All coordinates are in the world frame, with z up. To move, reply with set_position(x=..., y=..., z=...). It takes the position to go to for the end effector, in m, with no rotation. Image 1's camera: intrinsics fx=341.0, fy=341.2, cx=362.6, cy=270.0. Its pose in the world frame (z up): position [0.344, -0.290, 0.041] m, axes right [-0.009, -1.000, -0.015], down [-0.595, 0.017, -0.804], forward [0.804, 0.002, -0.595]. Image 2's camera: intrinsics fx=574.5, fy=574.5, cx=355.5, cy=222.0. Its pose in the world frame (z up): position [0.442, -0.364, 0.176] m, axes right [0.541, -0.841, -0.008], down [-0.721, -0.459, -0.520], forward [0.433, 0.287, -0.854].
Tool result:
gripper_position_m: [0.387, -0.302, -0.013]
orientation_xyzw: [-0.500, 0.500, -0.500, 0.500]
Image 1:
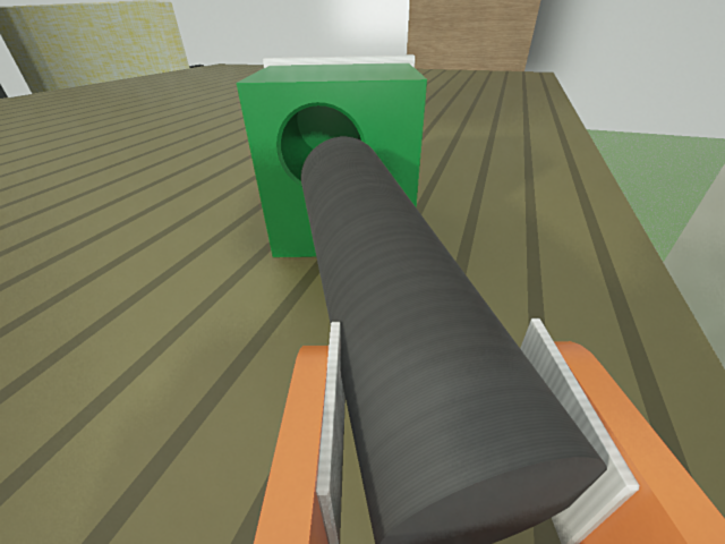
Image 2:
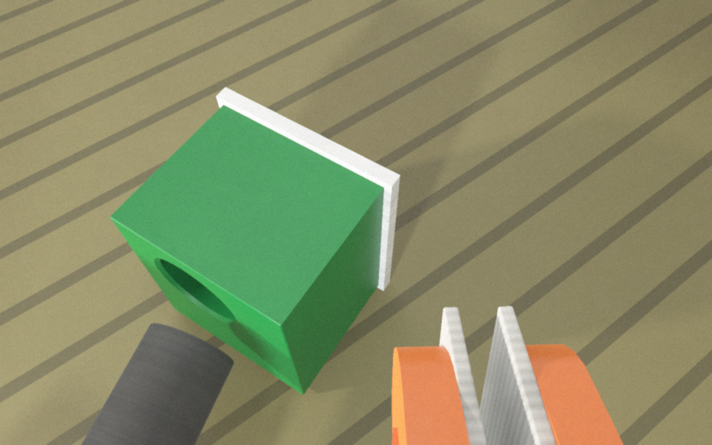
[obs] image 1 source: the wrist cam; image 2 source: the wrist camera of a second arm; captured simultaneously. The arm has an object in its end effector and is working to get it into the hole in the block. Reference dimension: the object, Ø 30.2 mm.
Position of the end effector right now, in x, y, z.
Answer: [0.387, -0.302, -0.013]
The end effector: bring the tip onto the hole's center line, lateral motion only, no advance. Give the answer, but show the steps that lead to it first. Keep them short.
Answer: Now at [0.387, -0.302, -0.013]
Move by [0.000, 0.008, 0.006]
x: 0.387 + 0.000 = 0.387
y: -0.302 + 0.008 = -0.294
z: -0.013 + 0.006 = -0.007
Answer: set_position(x=0.387, y=-0.294, z=-0.007)
